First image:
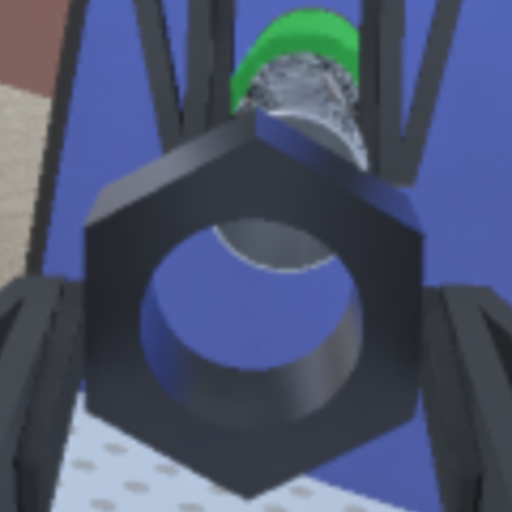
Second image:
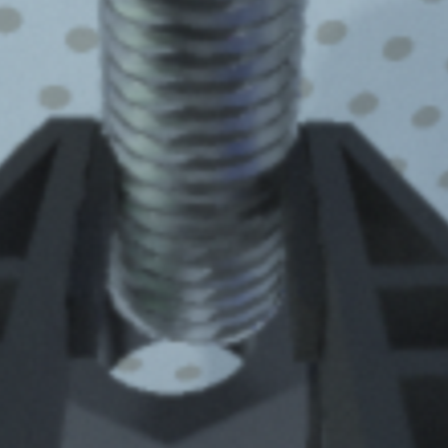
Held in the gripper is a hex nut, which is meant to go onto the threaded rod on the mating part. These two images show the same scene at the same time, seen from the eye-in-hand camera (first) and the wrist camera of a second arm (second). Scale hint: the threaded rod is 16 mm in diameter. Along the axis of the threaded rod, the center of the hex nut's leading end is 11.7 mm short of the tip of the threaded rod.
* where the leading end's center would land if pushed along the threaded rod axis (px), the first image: (260, 246)
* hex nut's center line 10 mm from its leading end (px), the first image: (252, 312)
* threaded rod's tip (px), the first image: (286, 193)
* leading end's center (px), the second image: (173, 324)

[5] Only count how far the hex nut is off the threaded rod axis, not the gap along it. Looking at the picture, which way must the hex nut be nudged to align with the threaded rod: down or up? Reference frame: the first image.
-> Up

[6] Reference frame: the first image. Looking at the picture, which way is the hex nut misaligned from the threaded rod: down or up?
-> Down
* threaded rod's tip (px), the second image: (197, 284)
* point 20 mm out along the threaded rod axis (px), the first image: (277, 239)
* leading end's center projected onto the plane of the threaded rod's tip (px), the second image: (173, 243)

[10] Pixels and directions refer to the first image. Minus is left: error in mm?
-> -2.4 mm

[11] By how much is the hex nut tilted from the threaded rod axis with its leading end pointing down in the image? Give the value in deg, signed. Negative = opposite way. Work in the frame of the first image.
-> -3
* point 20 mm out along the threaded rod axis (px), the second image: (194, 415)
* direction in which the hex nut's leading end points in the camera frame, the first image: [0.00, -0.04, 1.00]
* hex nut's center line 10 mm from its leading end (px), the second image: (178, 382)
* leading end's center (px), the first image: (253, 276)

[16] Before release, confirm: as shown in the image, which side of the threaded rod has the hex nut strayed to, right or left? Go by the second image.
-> Left
